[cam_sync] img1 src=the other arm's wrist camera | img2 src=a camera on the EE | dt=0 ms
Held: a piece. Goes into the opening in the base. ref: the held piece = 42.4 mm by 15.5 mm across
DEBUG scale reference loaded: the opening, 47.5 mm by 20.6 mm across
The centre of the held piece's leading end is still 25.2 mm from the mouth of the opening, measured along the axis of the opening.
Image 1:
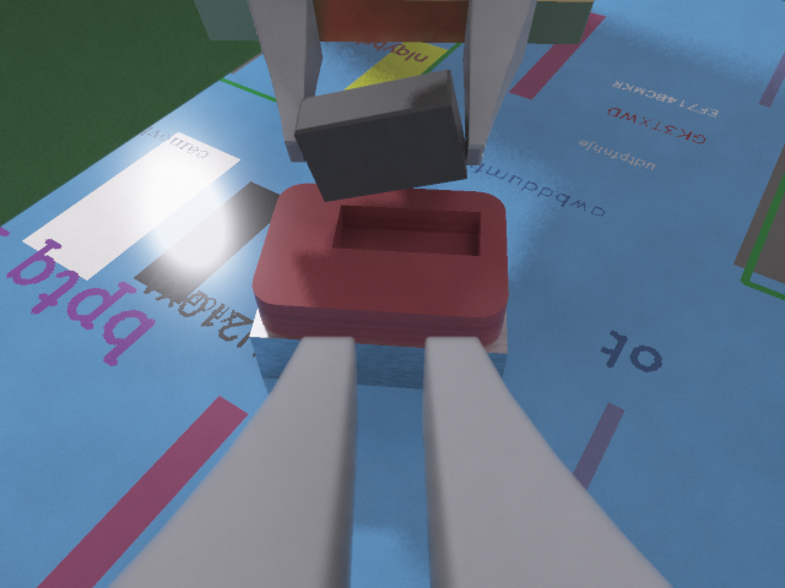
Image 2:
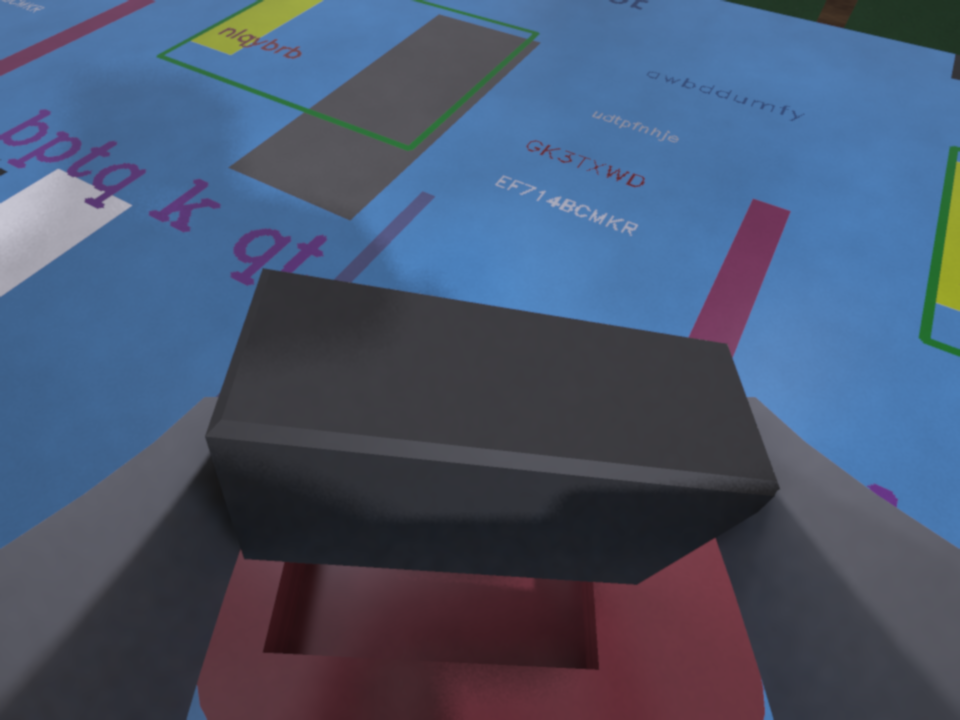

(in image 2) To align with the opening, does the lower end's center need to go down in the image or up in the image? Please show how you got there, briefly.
Lower end at (454, 506), opening at (436, 584)
Gap along the axis ≈ 25.2 mm
Pushed straight in, it lands at (460, 563)
Its miss has a component of 20.7 px up in the image
Scale that way ≈ 6.85 px/mm
Offset = 20.7 / 6.85 = 3.0 mm
=> down

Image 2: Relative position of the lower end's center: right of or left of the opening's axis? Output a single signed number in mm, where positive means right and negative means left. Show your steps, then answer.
Lower end at (454, 506), opening at (436, 584)
Gap along the axis ≈ 25.2 mm
Pushed straight in, it lands at (460, 563)
Its miss has a component of 23.6 px right
Scale that way ≈ 6.54 px/mm
Offset = 23.6 / 6.54 = 3.6 mm
=> +3.6

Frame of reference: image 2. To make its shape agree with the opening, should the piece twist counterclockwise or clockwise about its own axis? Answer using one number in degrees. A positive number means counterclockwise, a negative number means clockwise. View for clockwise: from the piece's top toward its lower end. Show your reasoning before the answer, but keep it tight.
Across its lower end, its midline runs from (271, 490) to (616, 520)
Matched to the opening, that would run from (273, 482) to (617, 528)
So it's rolled about 3° counterclockwise
=> -3

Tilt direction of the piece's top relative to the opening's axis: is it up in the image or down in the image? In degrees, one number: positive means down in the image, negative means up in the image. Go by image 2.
-3

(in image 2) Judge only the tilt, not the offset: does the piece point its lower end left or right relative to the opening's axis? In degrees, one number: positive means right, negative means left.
-14

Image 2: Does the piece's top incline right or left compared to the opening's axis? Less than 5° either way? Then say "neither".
right

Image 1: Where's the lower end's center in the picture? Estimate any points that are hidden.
(395, 174)

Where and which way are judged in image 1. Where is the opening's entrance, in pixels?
(407, 229)

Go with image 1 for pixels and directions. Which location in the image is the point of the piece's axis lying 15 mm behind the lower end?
(382, 134)

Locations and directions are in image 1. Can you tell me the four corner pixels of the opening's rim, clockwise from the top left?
(340, 205), (480, 212), (480, 256), (331, 247)

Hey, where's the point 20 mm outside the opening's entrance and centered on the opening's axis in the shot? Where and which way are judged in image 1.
(408, 182)

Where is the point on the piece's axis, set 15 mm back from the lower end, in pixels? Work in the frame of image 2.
(485, 445)

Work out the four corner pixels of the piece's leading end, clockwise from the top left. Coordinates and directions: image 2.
(284, 434), (607, 469), (625, 578), (255, 553)

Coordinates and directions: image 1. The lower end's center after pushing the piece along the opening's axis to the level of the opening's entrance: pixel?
(396, 235)
